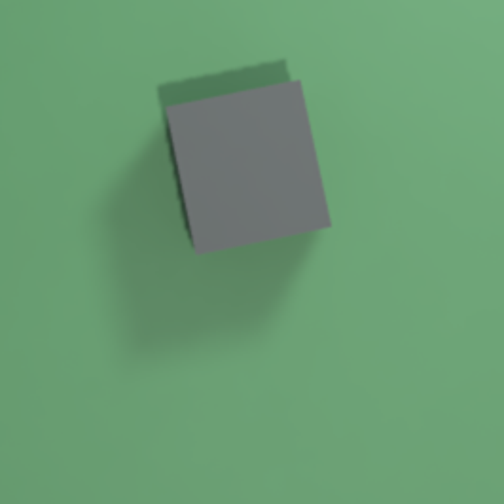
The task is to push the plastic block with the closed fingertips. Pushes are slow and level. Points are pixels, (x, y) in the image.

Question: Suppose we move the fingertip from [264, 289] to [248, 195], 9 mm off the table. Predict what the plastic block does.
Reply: It slides along with almost no turn.

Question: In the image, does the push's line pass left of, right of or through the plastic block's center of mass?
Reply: Through it

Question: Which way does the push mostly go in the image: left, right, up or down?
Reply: up
